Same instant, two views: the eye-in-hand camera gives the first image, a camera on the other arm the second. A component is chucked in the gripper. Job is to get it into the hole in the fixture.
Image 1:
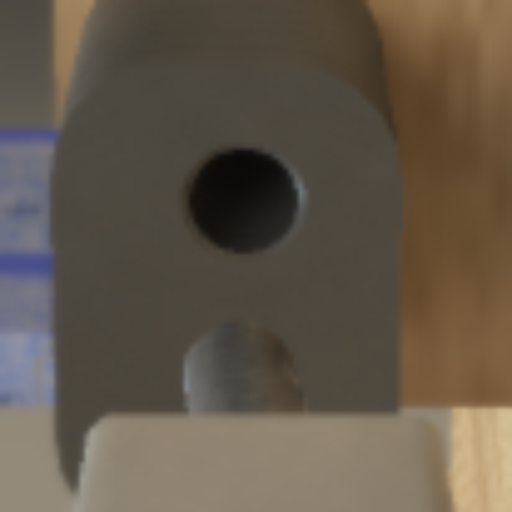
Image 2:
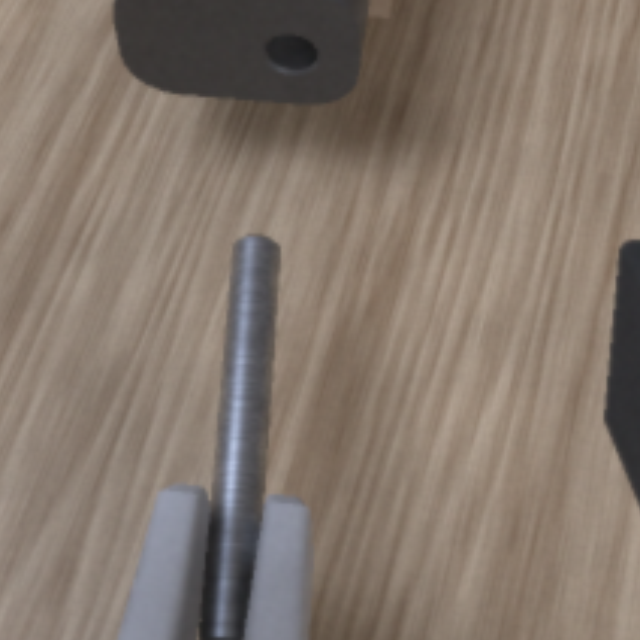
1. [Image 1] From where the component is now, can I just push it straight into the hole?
Not yet. Tilt the component's back end 4° left and 4° away from the camera, pivoting on its tip. Then slide it straight in.
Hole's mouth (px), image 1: [243, 203]
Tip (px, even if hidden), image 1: [237, 371]
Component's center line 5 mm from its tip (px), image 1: [242, 393]
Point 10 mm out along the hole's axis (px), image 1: [242, 245]
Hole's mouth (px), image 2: [291, 55]
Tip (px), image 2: [257, 244]
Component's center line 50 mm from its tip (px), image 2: [230, 597]
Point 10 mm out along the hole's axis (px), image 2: [282, 105]
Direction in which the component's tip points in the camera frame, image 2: [0.06, -0.87, 0.50]
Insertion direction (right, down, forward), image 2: [0.13, -0.82, 0.55]
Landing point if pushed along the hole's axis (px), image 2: [291, 54]
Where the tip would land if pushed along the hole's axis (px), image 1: [241, 203]
